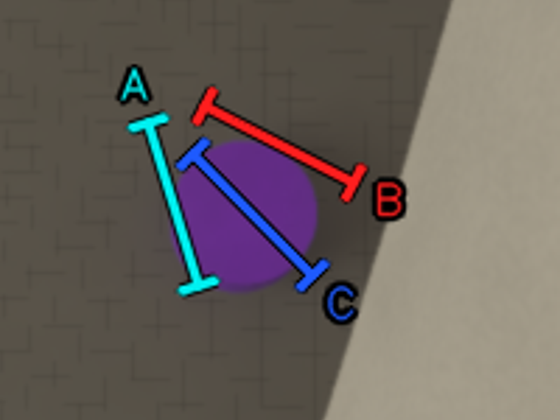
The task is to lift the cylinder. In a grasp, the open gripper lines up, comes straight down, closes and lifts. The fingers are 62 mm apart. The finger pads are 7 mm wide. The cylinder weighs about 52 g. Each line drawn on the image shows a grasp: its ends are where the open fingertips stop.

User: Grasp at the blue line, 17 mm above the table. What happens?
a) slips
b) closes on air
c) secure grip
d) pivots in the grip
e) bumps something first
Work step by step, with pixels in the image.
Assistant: Open fingertips: [193, 154] and [312, 275]
Way in: clear.
The fingers overlap it by 11 mm from their tips.
Width at the pads: 50 mm
Once gripped, the pads press on it head-on.
Weight: about 52 g
Center of mass: [241, 218], 4 mm horizontally from the middle of where it's gripped
The pads can hold that.
Answer: c
